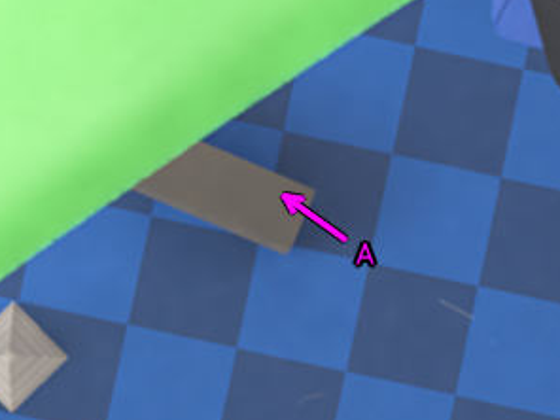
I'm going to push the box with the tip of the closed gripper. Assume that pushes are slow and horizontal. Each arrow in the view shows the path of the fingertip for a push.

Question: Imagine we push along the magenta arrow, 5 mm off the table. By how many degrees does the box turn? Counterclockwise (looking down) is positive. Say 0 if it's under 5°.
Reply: 13
